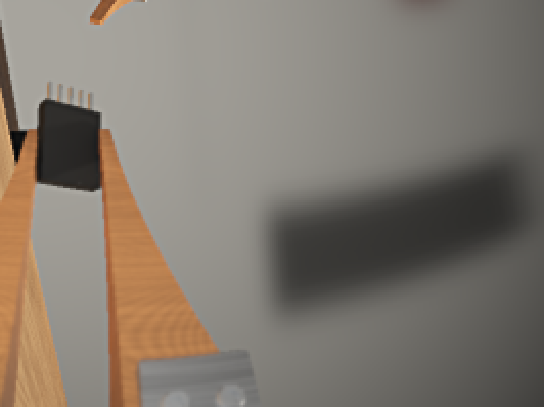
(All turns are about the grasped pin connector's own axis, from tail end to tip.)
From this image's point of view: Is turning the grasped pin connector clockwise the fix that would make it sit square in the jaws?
No
